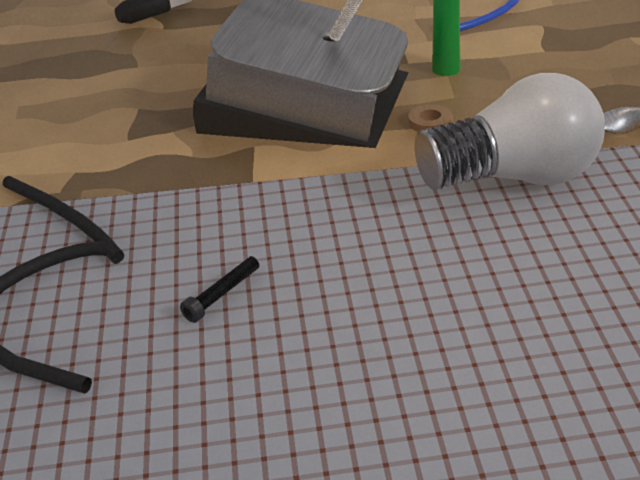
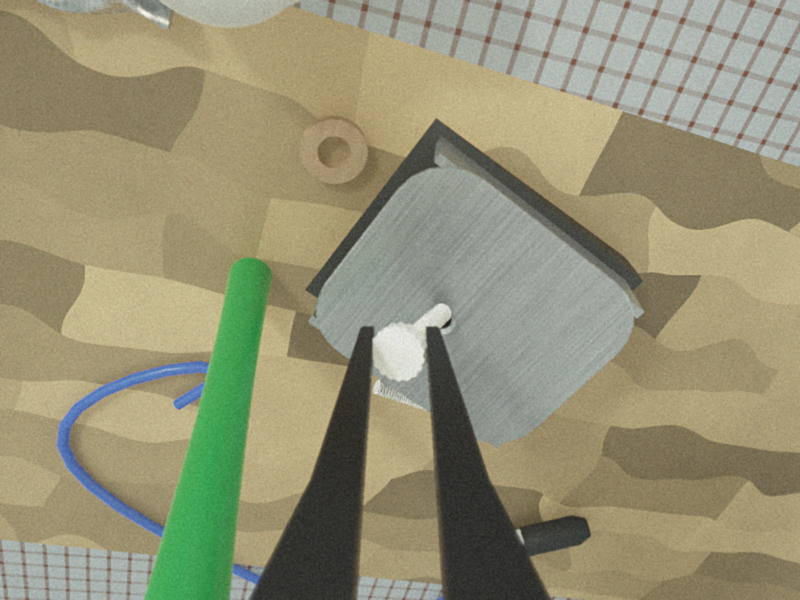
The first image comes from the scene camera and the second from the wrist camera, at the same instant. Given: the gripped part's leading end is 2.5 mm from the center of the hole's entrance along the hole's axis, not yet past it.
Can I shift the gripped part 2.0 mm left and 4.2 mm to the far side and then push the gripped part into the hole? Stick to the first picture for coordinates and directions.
No. Swing the gripped part's rear end 19.0 degrees left and 3.6 degrees to the far side, pivoting on its tip. Then make that move, and push it straight in.
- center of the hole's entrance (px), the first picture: (329, 37)
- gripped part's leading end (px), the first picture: (333, 37)
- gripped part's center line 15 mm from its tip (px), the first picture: (347, 12)
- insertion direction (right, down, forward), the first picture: [-0.12, 0.76, 0.64]
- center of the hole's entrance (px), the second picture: (441, 322)
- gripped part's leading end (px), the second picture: (442, 312)
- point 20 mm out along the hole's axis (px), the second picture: (441, 354)
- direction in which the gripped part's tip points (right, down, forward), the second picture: [0.34, -0.24, 0.91]
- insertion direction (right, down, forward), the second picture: [0.07, -0.44, 0.89]
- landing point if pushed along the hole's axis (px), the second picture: (442, 309)
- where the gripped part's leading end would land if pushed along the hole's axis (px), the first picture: (333, 41)

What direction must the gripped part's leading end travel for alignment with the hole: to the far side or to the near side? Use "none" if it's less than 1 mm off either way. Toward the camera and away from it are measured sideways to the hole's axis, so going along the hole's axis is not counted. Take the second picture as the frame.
far side

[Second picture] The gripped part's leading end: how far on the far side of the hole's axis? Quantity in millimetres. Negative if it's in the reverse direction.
-4.7

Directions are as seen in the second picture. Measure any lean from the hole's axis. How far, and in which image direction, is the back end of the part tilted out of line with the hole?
15.6° to the left

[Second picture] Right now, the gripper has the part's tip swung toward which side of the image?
Right
